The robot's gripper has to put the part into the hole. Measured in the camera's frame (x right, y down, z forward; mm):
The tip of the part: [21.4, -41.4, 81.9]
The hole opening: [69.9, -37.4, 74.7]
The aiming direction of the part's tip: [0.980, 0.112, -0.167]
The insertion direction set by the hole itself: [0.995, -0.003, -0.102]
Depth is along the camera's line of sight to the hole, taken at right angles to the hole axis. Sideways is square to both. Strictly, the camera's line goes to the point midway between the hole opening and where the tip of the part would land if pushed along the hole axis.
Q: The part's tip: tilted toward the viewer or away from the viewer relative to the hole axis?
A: Toward

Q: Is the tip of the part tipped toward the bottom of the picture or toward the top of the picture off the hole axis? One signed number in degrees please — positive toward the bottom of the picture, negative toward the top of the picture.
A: 4

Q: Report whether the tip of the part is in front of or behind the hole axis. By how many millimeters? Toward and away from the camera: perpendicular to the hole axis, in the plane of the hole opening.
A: Behind, 4 mm

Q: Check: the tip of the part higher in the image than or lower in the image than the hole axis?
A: Higher
